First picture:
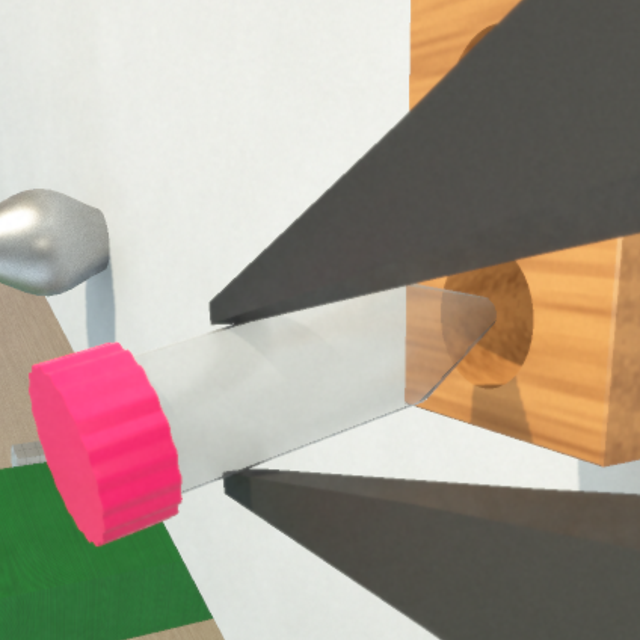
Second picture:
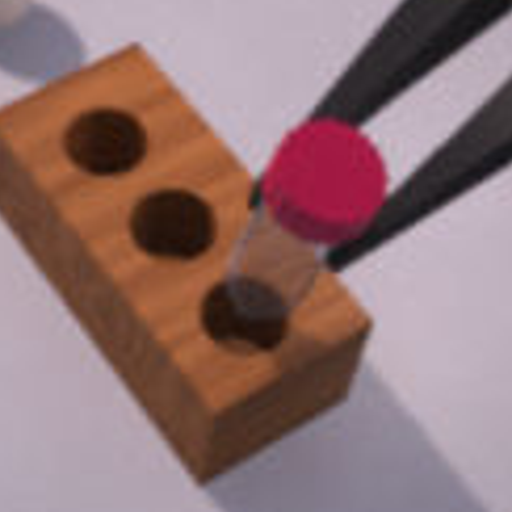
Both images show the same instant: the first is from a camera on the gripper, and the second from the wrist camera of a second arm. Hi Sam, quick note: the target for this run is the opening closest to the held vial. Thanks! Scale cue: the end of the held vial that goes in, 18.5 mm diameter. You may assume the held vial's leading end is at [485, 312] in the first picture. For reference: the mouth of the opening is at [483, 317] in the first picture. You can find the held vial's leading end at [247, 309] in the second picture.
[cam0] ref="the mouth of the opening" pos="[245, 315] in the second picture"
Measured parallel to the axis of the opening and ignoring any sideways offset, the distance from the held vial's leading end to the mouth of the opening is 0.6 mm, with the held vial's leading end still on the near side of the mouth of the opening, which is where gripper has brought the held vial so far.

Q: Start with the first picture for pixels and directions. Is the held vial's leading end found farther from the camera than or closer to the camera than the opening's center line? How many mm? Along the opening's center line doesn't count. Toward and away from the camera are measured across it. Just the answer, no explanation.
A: closer, 1.2 mm

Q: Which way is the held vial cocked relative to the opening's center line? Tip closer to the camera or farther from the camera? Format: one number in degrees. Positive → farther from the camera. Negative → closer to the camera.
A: 1.3

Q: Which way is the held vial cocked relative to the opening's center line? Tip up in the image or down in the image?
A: up
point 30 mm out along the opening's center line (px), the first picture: [309, 336]
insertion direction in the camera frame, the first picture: [0.90, -0.16, 0.40]
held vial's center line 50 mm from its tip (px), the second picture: [308, 210]
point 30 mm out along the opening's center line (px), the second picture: [260, 244]
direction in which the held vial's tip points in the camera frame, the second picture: [-0.13, 0.35, 0.93]
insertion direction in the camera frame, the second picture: [0.00, 0.46, 0.89]
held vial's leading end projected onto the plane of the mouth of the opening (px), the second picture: [246, 310]
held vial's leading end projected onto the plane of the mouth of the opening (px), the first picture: [488, 311]
